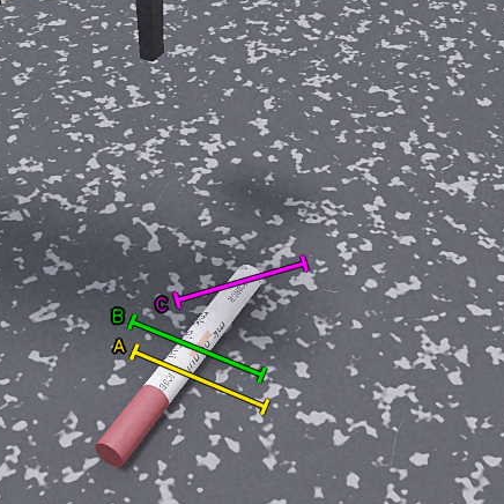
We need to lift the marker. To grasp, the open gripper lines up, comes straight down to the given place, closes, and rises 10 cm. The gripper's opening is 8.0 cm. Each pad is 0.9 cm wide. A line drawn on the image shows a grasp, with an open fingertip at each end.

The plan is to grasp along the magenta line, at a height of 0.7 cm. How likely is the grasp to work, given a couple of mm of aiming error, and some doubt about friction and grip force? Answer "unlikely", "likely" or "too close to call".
unlikely
